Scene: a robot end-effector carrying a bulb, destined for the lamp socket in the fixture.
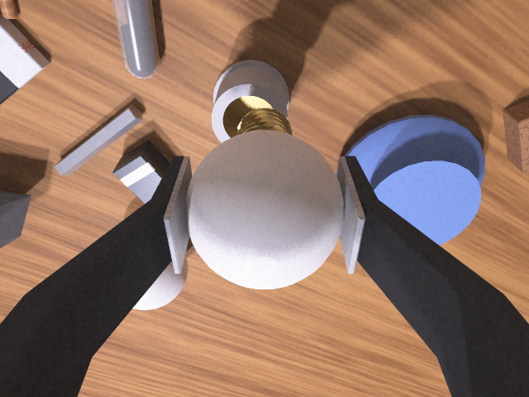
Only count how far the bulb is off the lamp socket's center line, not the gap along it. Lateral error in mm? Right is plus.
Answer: 7.2 mm

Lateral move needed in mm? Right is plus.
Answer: -7.2 mm

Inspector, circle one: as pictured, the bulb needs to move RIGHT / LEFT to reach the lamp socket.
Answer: Left

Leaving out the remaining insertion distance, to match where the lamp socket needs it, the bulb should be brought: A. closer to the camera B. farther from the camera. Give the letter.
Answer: B
